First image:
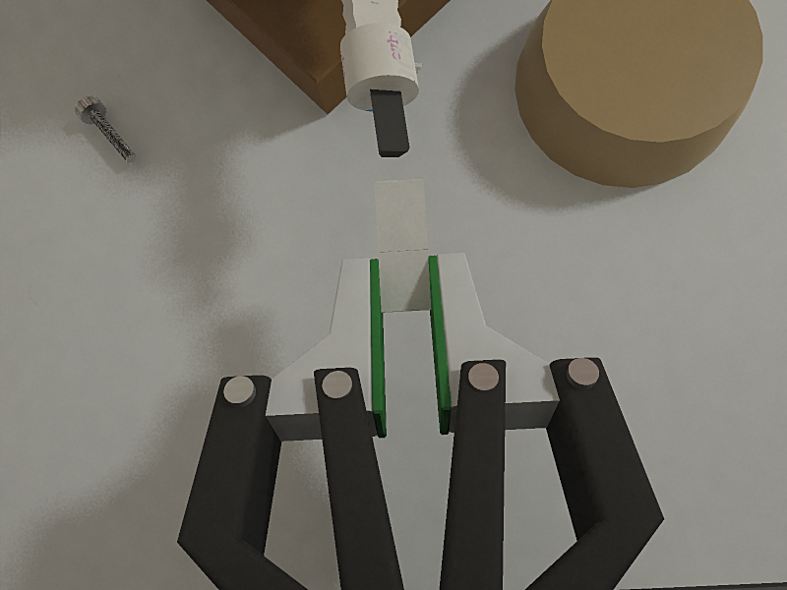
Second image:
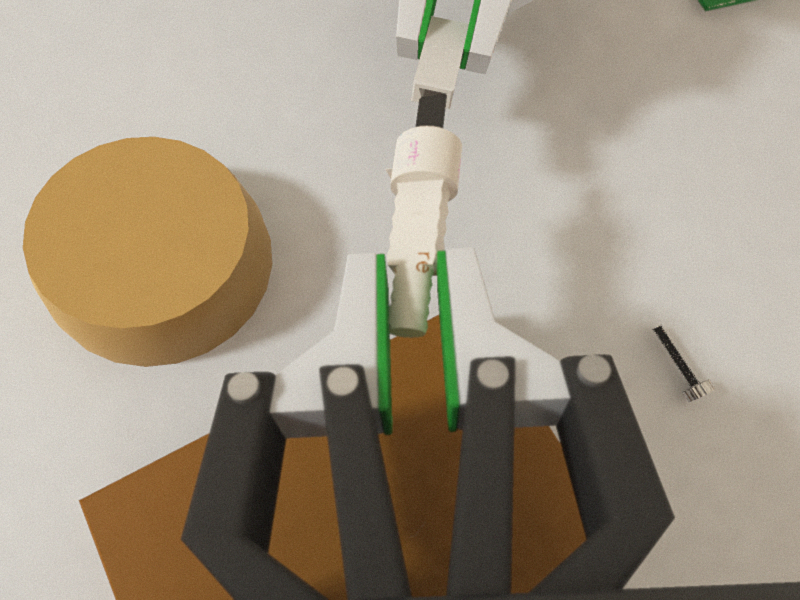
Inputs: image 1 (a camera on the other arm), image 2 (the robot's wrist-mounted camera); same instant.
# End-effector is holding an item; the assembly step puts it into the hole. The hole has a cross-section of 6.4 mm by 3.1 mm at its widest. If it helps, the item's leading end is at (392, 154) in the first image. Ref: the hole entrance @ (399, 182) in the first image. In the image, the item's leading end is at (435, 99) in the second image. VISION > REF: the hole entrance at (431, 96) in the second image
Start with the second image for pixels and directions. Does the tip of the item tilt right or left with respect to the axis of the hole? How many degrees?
left, 5.5°
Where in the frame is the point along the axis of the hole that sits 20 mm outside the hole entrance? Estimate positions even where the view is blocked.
(415, 161)
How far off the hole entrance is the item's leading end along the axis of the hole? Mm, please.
4.6 mm
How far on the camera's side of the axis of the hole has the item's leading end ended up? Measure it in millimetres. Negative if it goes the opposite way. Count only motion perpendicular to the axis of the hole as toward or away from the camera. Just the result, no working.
3.3
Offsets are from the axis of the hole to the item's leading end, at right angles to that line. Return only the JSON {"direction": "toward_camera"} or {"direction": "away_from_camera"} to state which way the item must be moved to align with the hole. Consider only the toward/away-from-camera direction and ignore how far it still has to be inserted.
{"direction": "away_from_camera"}
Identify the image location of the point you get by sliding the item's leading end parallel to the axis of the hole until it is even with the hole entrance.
(438, 85)
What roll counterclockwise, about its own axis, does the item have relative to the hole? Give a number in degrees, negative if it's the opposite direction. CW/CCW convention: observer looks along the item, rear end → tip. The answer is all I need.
21.9
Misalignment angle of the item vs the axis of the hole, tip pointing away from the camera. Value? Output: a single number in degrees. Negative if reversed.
-8.9
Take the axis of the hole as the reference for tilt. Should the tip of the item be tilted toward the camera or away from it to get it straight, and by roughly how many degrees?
Away from the camera, 8.9°
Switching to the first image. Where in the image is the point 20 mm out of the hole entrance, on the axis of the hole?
(393, 77)
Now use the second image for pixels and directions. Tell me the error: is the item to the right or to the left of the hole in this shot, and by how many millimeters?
To the right, 0.8 millimeters
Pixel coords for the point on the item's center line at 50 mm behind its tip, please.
(407, 319)
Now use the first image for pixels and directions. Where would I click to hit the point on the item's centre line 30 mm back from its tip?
(370, 9)
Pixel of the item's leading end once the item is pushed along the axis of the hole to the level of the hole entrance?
(393, 179)
